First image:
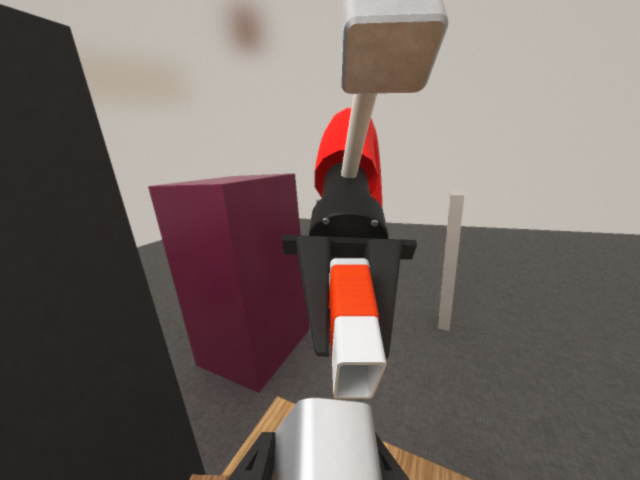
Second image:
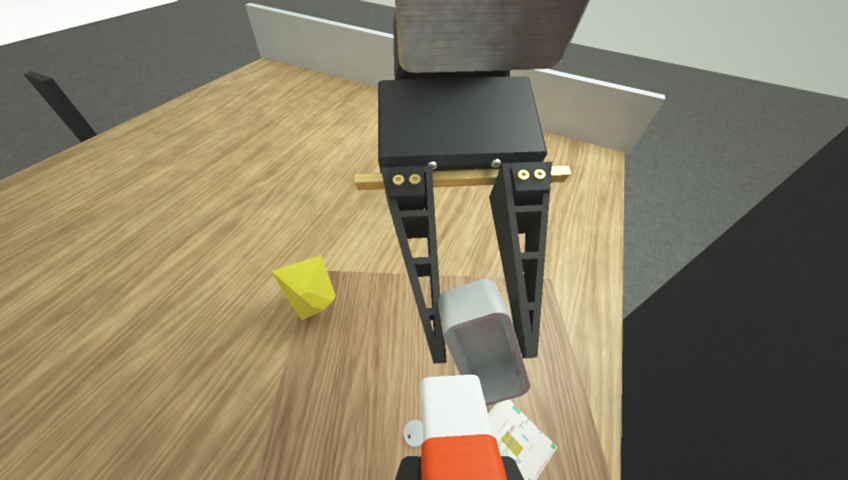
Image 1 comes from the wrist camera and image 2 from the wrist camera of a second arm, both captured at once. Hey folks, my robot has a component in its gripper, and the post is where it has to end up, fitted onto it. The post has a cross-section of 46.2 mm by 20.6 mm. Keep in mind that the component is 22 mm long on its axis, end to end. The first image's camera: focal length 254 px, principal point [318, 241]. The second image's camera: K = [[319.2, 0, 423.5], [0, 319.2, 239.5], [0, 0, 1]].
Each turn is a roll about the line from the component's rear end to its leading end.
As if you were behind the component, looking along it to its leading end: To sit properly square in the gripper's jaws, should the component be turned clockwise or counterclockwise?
counterclockwise
